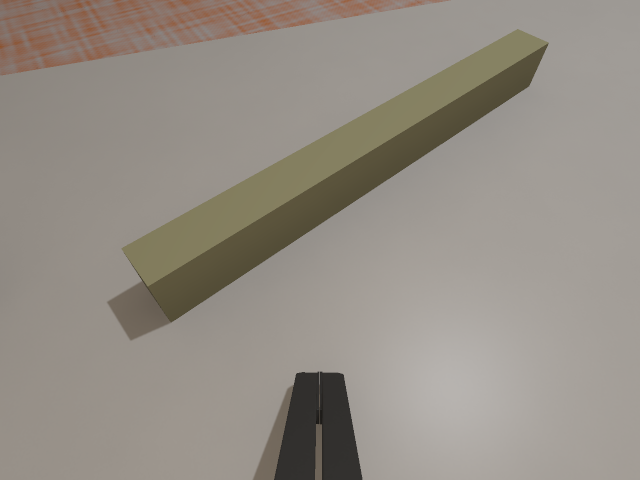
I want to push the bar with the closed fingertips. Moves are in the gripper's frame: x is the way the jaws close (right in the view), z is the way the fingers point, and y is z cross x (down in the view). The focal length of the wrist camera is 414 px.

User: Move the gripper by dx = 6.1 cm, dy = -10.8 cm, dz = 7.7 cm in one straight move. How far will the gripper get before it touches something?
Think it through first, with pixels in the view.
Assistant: Path of the gripper's tip: (319, 377) to (465, 55)
Height above the table: 0.5 cm to 4.3 cm
Nothing is in the way.
Answer: All the way

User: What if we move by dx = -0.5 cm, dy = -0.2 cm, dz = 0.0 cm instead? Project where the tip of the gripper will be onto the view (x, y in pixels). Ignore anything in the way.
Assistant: (303, 371)

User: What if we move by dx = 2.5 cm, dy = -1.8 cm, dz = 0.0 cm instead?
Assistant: (400, 328)

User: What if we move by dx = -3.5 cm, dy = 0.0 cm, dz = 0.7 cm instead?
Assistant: (215, 363)

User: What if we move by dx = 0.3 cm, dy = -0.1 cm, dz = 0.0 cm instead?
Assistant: (327, 375)
